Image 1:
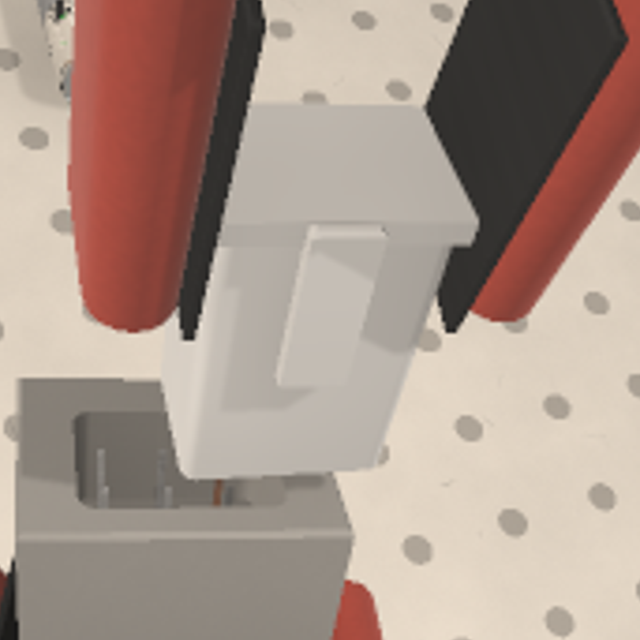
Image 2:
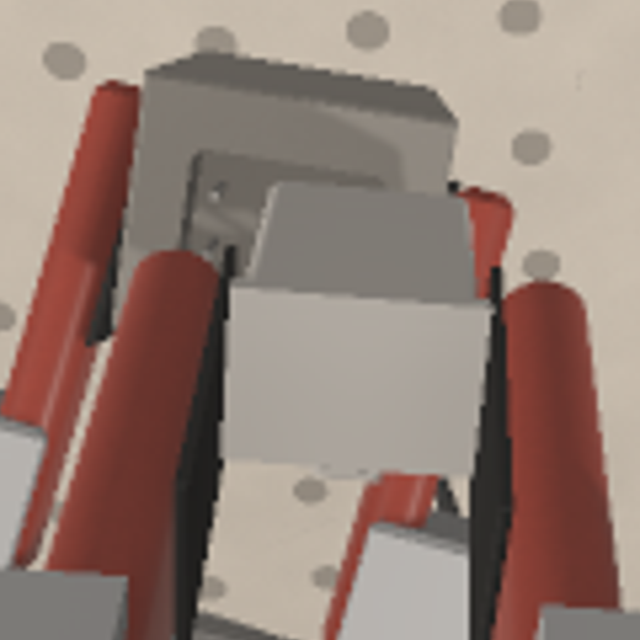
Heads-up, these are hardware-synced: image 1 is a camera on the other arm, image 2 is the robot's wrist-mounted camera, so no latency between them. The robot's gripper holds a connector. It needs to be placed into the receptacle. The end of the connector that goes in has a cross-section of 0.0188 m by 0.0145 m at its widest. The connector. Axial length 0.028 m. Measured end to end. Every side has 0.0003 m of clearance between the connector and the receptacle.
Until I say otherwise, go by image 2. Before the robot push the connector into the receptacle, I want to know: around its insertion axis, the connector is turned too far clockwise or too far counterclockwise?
Too far counterclockwise
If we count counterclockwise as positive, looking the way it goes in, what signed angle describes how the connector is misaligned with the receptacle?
4.2°
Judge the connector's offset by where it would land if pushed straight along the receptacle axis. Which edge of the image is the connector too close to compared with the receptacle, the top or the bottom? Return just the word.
bottom
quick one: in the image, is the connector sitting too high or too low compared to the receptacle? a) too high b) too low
b
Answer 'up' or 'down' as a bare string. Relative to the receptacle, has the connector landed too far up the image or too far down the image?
down
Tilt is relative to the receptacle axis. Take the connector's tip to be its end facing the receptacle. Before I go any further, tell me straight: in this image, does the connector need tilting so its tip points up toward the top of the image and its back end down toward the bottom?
No
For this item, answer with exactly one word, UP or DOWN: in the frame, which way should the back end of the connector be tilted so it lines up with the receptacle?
UP
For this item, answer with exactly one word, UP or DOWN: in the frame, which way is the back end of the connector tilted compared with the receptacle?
DOWN
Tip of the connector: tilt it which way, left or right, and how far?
1.9° to the left
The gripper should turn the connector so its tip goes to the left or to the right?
So the tip goes to the left.
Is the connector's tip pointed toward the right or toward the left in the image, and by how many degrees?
Toward the right, 1.9°
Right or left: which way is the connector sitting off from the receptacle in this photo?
right
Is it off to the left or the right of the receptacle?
right
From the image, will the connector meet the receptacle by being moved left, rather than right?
Yes
